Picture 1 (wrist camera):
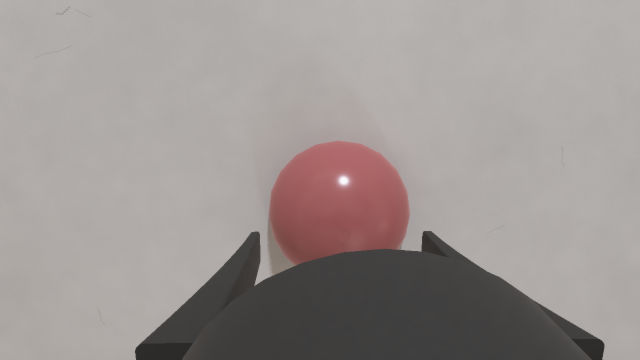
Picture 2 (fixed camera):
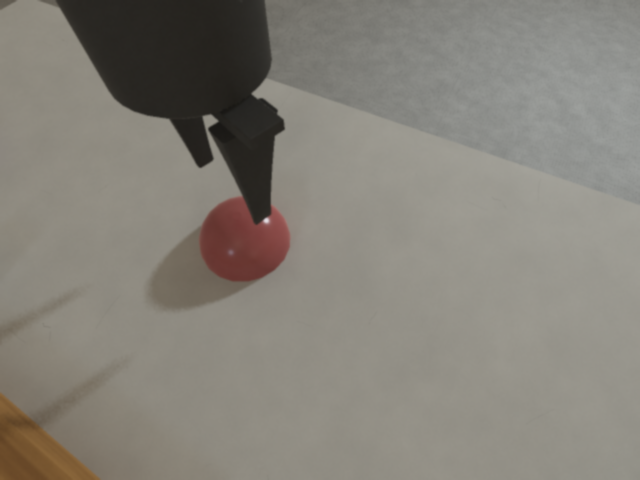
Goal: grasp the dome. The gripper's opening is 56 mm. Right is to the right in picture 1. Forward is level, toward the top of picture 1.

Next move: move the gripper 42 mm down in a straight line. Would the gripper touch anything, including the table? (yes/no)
yes
